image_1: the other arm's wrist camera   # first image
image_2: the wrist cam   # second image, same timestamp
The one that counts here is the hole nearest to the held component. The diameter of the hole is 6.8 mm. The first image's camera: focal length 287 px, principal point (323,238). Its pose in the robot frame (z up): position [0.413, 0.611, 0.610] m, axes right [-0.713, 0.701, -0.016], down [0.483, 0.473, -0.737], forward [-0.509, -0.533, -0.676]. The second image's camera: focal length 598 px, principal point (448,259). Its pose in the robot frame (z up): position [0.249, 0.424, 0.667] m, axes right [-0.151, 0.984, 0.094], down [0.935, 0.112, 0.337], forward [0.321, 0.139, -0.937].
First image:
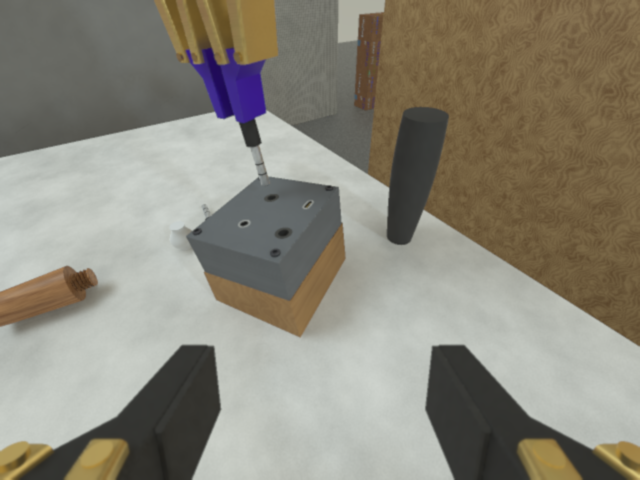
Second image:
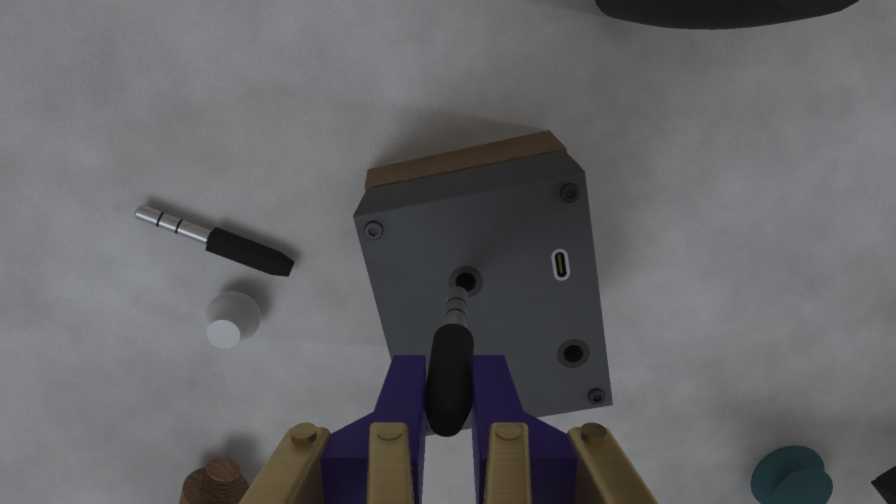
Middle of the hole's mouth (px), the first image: (271,197)
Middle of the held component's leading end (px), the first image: (265,184)
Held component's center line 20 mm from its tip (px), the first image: (258,158)
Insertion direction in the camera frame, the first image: [0.10, 0.76, 0.64]
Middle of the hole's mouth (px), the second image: (465,282)
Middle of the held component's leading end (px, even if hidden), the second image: (457,294)
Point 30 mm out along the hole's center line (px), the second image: (468,324)
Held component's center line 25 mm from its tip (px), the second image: (454,332)
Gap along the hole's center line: 10.1 mm
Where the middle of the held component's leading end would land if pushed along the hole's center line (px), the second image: (457,281)
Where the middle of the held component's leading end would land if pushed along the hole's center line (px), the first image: (269,196)

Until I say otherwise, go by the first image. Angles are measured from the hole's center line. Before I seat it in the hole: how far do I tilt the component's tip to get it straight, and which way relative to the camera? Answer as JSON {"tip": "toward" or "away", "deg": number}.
{"tip": "away", "deg": 2}

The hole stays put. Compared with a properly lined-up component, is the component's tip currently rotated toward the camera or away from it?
The tip is rotated 2° toward the camera.

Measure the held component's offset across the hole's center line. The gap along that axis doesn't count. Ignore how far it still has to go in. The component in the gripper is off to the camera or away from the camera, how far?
Away from the camera, 2.3 mm.

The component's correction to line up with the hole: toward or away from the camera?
Toward

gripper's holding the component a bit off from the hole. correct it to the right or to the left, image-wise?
to the right
